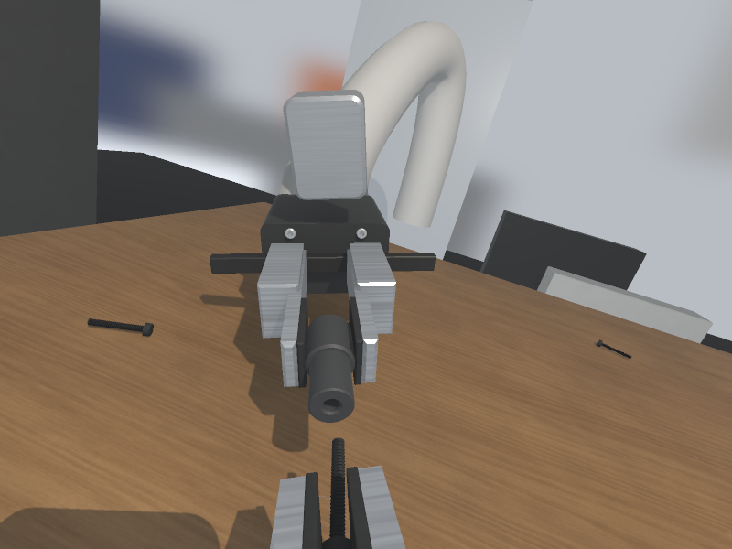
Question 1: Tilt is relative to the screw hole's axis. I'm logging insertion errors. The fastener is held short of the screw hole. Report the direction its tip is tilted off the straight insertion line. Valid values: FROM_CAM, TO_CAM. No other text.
TO_CAM

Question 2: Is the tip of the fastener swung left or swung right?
It's swung right.

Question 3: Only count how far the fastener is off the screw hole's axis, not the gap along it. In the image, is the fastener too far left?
No

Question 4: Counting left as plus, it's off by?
-1.3 mm
